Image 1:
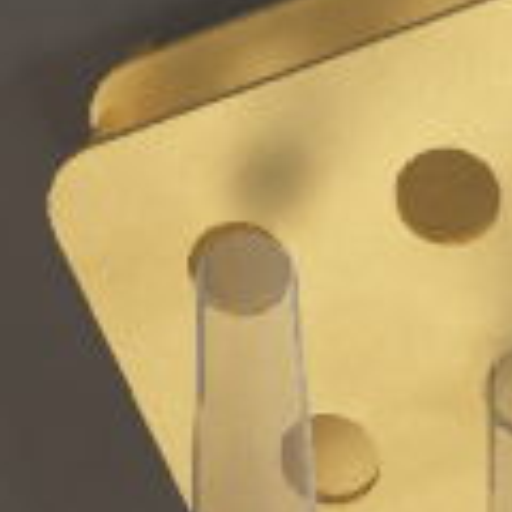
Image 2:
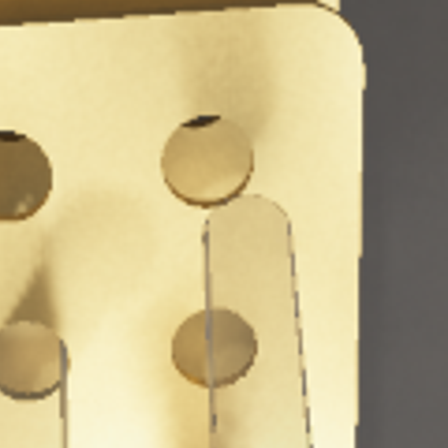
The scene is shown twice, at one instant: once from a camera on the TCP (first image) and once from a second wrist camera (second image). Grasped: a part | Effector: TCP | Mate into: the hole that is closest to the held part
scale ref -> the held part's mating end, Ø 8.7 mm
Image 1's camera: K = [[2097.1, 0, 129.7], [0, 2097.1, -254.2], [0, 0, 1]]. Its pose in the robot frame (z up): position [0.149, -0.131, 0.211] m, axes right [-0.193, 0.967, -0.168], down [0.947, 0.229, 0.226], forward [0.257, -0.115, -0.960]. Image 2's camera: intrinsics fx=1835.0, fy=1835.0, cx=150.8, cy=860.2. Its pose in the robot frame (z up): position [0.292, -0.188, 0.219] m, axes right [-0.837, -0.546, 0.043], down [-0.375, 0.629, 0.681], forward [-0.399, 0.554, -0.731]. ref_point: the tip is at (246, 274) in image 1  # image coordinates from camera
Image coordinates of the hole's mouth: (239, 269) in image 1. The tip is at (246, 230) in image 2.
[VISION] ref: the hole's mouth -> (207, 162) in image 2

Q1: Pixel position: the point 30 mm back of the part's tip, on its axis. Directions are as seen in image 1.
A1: (253, 469)
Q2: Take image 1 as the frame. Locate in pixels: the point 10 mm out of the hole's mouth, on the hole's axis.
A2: (225, 323)
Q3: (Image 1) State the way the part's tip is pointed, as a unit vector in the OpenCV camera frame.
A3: [0.04, -0.22, 0.98]
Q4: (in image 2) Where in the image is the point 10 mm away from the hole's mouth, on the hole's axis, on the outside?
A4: (214, 204)
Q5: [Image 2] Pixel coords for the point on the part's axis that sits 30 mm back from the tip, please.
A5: (259, 418)
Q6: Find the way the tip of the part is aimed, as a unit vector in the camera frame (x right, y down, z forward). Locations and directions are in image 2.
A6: [0.00, -0.77, 0.64]
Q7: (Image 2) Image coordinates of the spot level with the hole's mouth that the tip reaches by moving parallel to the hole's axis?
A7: (239, 192)
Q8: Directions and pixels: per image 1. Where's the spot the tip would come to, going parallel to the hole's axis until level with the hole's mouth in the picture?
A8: (257, 227)
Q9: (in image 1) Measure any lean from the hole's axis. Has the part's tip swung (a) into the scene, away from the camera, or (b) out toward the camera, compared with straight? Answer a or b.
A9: a
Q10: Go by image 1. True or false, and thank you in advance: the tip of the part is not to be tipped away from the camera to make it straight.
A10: True
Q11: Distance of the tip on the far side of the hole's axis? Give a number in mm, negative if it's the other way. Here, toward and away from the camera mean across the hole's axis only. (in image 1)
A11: -4
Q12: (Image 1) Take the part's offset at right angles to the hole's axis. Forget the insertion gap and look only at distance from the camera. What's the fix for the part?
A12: Move it away from the camera.
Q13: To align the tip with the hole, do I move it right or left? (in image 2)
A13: Left
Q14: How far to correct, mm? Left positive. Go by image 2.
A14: 3 mm
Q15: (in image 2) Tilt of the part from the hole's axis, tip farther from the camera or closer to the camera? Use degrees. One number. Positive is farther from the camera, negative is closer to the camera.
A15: -7
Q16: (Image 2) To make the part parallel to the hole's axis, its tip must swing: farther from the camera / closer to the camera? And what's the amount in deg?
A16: Farther, 7 degrees
